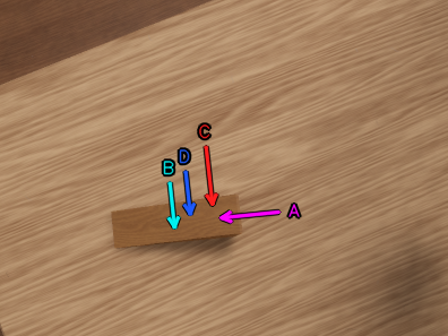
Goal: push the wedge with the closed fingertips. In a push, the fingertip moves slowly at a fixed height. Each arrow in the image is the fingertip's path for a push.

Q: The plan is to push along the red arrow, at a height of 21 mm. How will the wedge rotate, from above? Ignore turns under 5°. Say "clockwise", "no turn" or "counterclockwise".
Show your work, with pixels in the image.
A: The push goes from [206, 147] to [212, 204].
In the image, it goes mostly down.
The center of mass is at [190, 221].
The push's line passes right of the center of mass.
Pushing down, right of the center of mass, turns it clockwise.
Answer: clockwise
